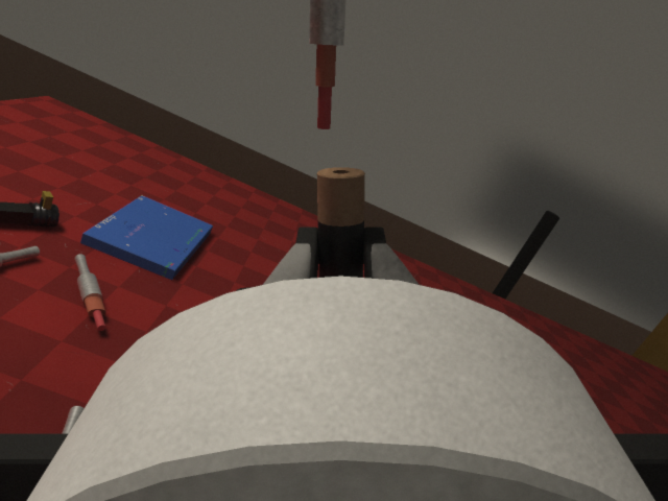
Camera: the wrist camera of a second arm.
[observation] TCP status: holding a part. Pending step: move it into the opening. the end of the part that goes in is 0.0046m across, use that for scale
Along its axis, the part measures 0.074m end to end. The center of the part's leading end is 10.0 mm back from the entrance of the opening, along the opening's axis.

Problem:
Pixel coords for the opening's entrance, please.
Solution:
[341, 171]
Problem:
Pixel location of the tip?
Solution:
[323, 128]
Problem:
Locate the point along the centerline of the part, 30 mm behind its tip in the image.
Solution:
[326, 32]
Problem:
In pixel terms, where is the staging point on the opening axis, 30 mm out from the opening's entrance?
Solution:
[341, 65]
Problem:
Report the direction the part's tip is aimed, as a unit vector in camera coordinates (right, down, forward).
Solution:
[-0.05, 0.91, 0.42]
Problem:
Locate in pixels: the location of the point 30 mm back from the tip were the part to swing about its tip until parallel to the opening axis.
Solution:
[322, 32]
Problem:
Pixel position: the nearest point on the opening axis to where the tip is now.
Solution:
[341, 138]
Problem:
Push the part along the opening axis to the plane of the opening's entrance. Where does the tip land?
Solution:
[324, 157]
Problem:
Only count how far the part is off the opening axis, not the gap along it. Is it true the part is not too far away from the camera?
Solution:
No
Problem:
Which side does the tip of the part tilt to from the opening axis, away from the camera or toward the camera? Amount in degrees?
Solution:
Away, 3.3°
